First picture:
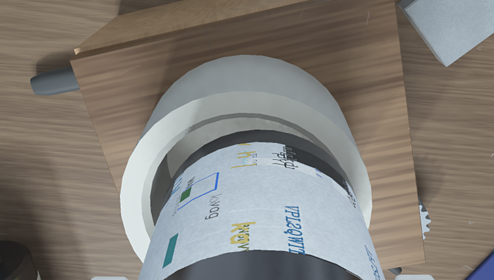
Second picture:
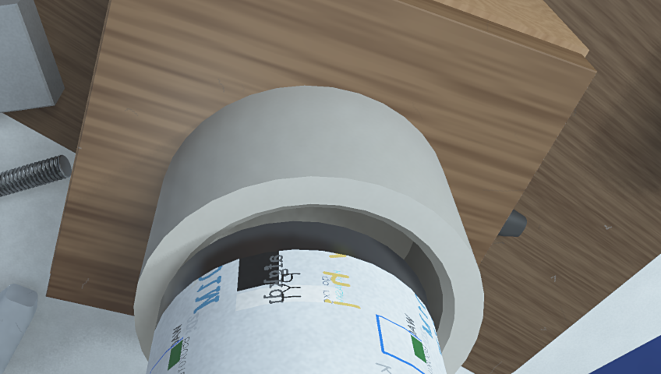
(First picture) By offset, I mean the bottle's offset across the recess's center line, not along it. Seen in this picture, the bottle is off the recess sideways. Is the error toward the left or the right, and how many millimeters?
Toward the right, 3.9 mm
